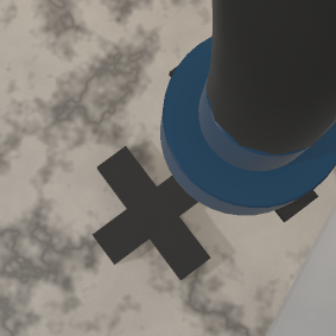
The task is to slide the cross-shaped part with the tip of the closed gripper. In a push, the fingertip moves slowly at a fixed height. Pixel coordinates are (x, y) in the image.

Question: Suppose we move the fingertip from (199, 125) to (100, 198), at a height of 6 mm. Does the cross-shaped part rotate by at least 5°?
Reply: Yes
